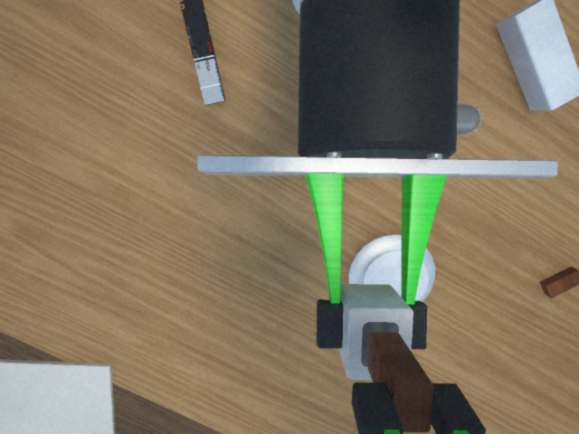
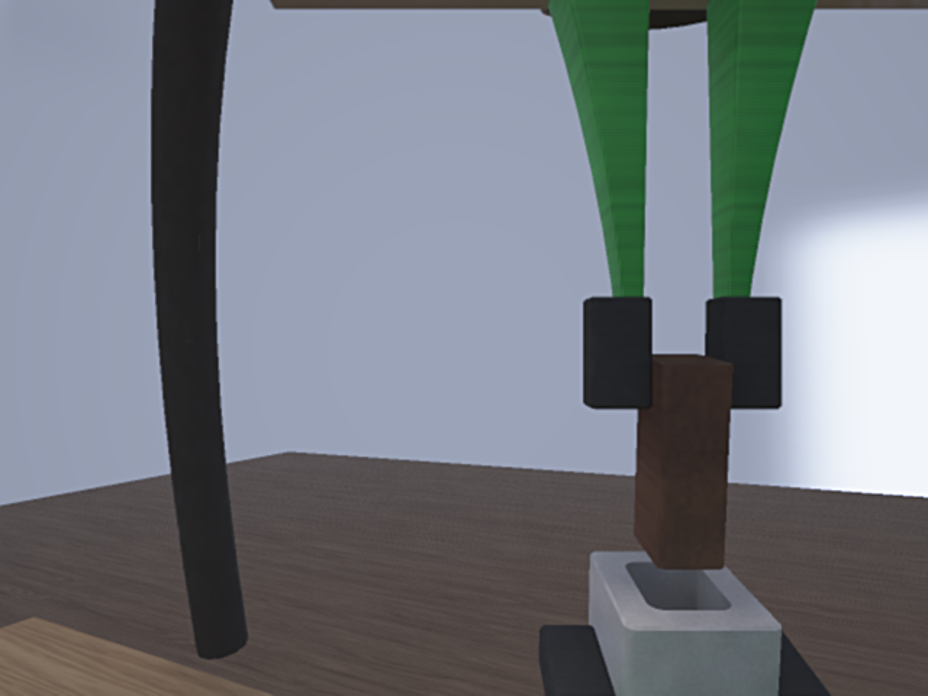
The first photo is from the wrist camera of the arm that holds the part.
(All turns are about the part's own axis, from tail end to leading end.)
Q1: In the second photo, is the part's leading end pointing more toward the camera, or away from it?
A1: away
